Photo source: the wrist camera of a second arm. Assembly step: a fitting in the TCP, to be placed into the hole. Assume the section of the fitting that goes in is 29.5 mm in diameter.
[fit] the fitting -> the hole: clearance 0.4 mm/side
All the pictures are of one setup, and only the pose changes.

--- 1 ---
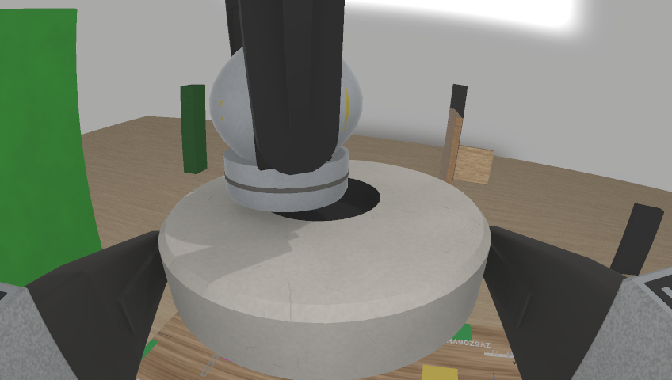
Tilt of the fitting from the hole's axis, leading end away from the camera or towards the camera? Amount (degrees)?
towards, 1.2 degrees
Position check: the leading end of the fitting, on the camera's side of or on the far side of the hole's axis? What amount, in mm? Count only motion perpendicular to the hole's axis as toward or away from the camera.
camera's side, 2.1 mm
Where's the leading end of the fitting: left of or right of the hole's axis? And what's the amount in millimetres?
left, 8.2 mm
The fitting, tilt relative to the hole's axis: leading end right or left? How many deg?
left, 1.5 degrees
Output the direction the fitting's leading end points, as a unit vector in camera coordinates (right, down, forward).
[-0.03, 0.94, 0.34]

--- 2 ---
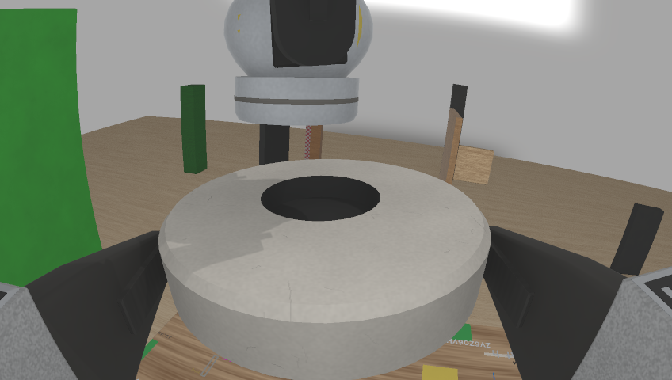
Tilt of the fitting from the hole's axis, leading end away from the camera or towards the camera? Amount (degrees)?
towards, 1.3 degrees
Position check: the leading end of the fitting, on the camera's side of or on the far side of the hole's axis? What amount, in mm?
far side, 2.2 mm
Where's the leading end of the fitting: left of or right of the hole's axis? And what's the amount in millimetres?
left, 5.6 mm
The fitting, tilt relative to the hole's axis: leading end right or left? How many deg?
left, 2.3 degrees
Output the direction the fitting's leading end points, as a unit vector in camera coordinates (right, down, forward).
[-0.04, 0.94, 0.34]

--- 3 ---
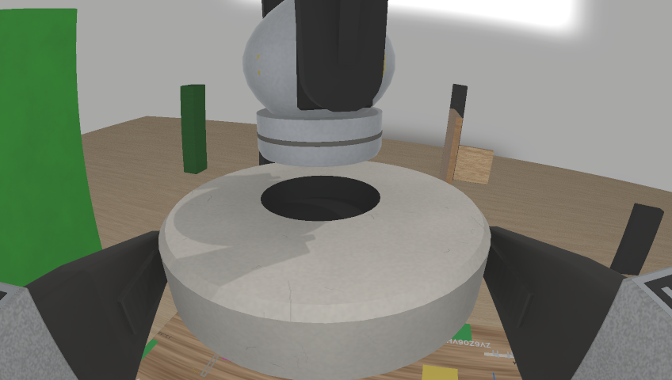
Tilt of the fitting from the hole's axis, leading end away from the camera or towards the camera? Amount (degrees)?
0.0 degrees
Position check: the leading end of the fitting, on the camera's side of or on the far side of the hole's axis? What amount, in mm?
0.0 mm
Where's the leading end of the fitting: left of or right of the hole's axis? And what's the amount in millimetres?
0.0 mm
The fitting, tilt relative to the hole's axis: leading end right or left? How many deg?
0.0 degrees
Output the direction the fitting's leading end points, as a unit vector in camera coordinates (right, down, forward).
[0.00, 0.93, 0.36]
